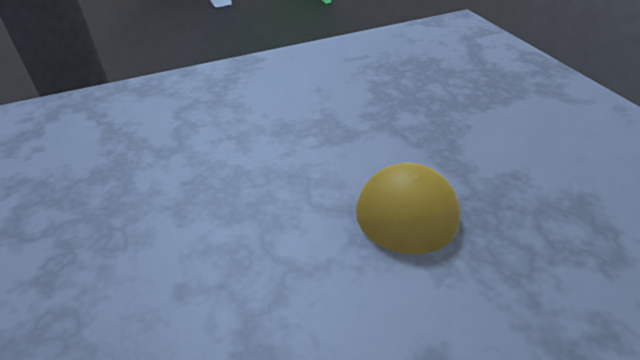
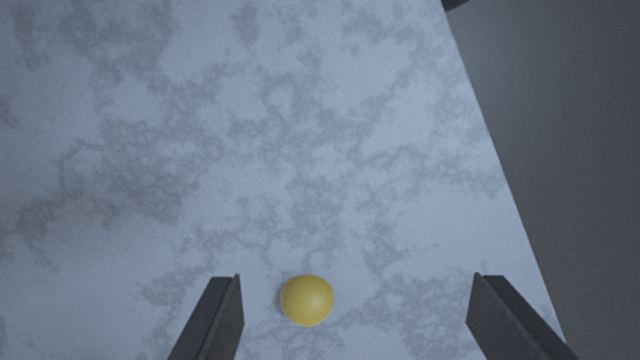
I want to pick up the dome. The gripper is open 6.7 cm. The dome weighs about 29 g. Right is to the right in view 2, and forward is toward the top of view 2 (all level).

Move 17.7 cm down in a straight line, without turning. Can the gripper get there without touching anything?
Yes
